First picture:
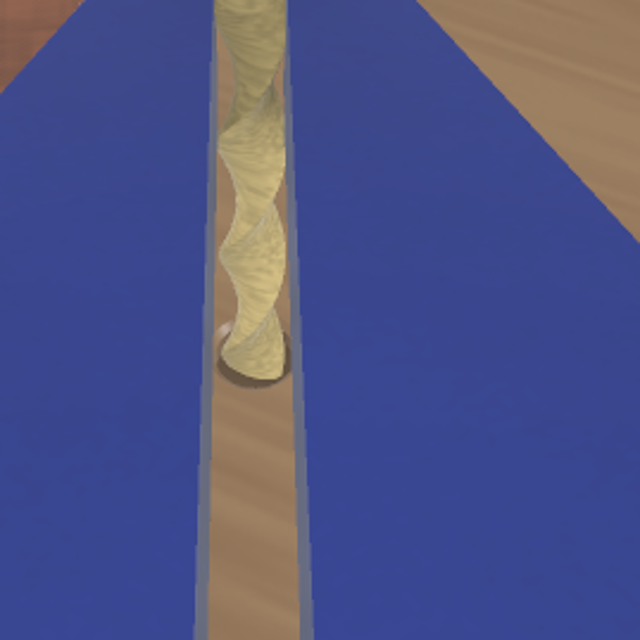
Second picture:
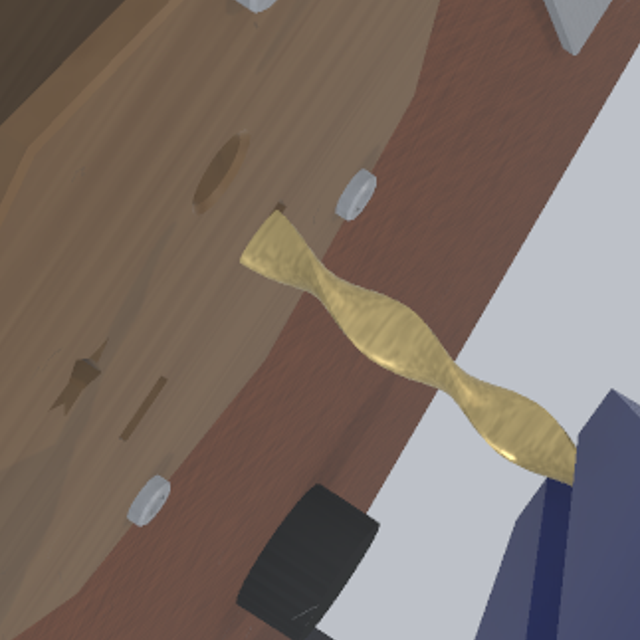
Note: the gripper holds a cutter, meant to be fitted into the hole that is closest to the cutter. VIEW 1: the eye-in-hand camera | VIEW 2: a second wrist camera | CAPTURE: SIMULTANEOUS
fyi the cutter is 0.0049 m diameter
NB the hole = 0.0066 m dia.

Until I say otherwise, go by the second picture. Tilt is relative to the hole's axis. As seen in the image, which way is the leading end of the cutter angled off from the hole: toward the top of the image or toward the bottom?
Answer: top
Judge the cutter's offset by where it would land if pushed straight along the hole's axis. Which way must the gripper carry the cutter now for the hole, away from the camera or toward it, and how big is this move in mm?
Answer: Away from the camera, 5 mm.
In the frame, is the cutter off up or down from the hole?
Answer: down
